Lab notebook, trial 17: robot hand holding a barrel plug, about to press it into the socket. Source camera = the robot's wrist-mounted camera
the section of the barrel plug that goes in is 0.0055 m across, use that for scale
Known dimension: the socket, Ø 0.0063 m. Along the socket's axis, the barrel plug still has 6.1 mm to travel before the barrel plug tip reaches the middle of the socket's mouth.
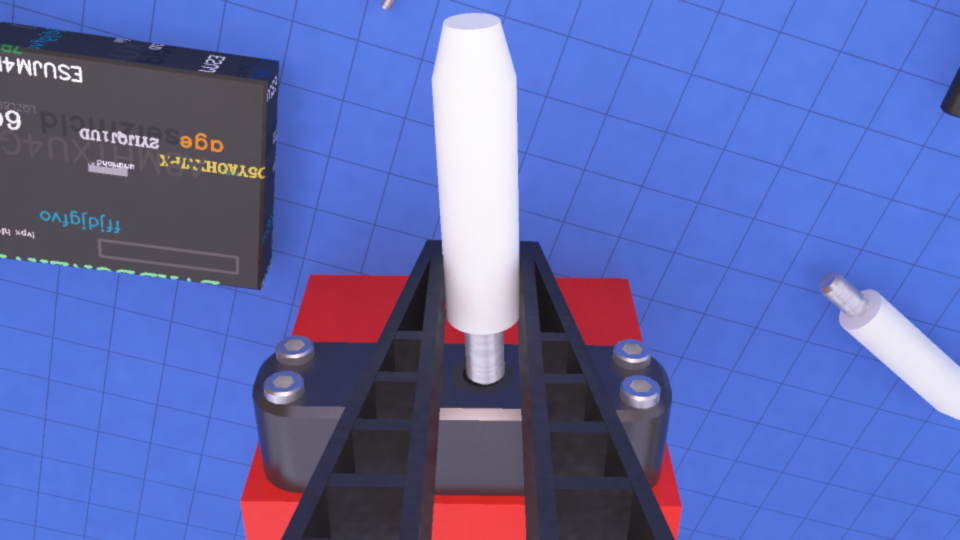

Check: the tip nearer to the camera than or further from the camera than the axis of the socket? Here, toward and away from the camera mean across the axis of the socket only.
nearer
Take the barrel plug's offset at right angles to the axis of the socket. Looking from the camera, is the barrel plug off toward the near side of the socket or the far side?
Near side
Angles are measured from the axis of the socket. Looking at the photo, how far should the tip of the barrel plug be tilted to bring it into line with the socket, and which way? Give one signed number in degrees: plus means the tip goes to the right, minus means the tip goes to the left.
-2°
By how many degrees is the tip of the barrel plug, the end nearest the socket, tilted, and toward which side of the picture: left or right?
2° to the right
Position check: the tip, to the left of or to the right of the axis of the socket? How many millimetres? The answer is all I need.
0 mm
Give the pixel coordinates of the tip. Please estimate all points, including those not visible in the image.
(485, 376)
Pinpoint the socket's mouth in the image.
(482, 374)
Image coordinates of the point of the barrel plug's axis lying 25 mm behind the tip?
(479, 225)
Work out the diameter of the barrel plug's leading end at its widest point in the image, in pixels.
26 px
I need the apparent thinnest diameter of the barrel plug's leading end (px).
16 px
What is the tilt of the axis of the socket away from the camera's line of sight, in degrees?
52°
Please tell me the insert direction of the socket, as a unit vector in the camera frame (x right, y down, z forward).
[-0.01, 0.86, 0.51]
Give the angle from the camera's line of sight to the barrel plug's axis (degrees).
52°
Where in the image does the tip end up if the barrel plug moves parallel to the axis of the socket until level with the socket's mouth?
(485, 409)
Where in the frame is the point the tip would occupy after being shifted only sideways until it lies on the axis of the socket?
(483, 342)
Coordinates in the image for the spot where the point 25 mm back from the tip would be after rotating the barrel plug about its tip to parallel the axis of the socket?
(487, 225)
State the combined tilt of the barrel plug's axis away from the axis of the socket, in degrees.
2°
